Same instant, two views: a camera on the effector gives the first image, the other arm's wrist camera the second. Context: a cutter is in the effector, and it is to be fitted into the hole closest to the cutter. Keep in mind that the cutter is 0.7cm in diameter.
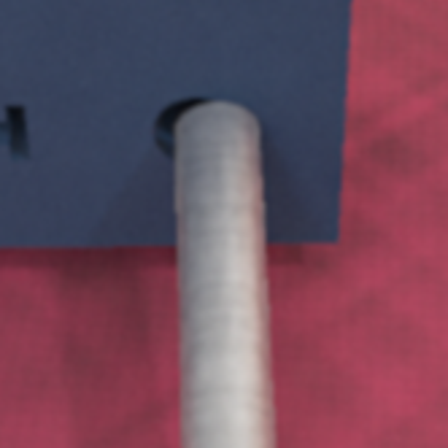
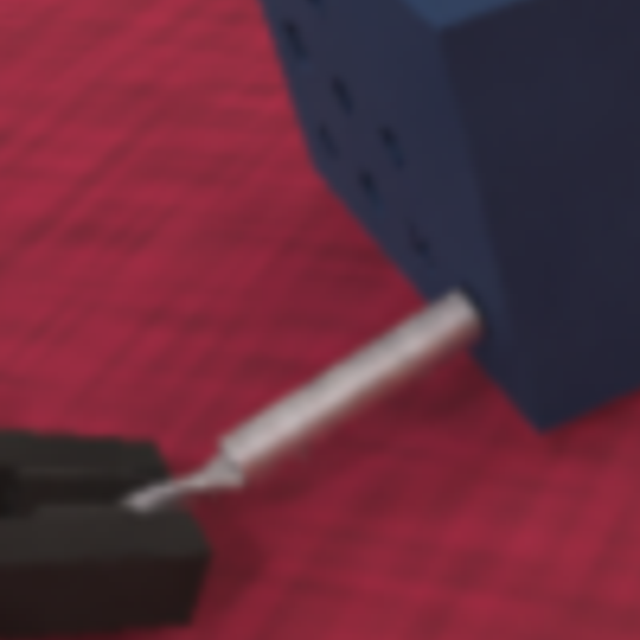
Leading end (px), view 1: (217,125)
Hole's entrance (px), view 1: (195,131)
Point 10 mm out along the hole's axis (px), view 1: (195,208)
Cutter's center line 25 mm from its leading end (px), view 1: (225,370)
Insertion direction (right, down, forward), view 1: [-0.02, -0.72, 0.69]
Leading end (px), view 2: (475,311)
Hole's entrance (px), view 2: (475,310)
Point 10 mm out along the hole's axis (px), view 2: (404,341)
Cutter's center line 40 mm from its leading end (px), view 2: (197,489)
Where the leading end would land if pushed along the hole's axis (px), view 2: (479,309)
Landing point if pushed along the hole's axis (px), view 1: (217,120)
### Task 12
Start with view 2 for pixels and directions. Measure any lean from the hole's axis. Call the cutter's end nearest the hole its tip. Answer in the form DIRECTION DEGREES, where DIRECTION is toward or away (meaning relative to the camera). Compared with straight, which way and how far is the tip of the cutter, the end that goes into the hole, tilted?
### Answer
toward 5.7
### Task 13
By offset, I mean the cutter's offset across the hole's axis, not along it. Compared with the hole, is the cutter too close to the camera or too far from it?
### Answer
Too close
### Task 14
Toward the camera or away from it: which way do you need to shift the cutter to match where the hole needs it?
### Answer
Away
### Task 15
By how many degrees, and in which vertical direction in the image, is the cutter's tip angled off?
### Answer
8.9° up
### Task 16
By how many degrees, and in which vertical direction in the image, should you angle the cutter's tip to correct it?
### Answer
8.9° down
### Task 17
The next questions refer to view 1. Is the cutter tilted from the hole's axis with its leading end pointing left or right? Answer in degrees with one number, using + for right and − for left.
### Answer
-1.0
